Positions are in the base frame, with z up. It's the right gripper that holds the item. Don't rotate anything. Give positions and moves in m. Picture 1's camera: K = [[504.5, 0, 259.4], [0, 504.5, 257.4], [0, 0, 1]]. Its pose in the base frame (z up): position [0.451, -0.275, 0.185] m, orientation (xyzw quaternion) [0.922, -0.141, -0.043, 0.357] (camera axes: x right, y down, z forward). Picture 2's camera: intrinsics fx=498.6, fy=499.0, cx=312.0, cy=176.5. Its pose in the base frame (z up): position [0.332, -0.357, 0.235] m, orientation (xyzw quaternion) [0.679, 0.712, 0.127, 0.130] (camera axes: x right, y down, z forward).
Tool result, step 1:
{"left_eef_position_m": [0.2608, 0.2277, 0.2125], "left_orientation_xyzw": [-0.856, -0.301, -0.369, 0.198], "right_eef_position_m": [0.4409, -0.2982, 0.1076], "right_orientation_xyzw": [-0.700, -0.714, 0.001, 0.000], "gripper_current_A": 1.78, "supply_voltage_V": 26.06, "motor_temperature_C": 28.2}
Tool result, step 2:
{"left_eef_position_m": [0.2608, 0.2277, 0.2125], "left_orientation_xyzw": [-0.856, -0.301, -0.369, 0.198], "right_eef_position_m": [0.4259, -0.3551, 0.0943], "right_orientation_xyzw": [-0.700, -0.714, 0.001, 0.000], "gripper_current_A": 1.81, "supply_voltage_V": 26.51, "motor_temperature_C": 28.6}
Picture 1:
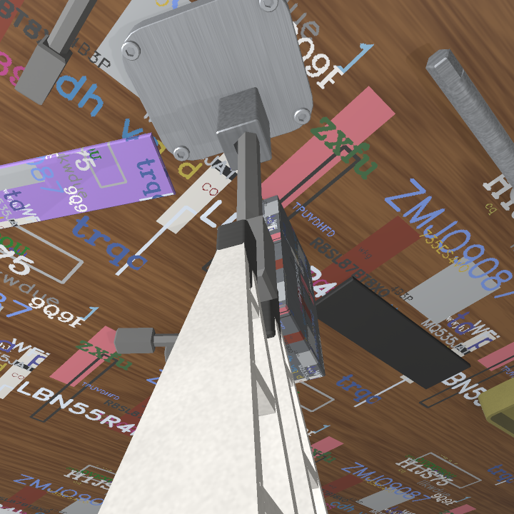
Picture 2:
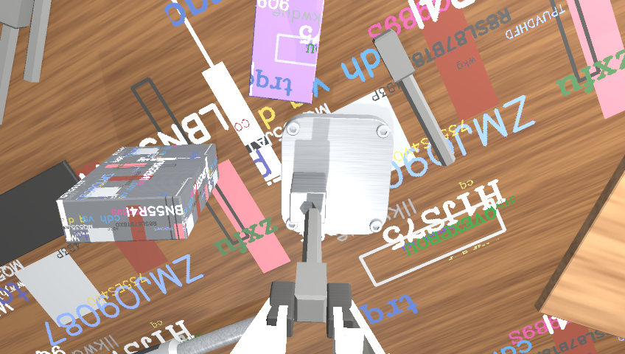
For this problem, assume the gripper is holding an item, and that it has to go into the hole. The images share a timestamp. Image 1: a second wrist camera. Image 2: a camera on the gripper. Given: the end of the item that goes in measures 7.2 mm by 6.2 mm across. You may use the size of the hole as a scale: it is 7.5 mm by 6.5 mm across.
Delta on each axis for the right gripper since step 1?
[-0.0150, -0.0569, -0.0133]

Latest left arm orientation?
[-0.856, -0.301, -0.369, 0.198]

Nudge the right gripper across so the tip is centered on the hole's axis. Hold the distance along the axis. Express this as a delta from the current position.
[-0.0024, -0.0025, 0.0000]
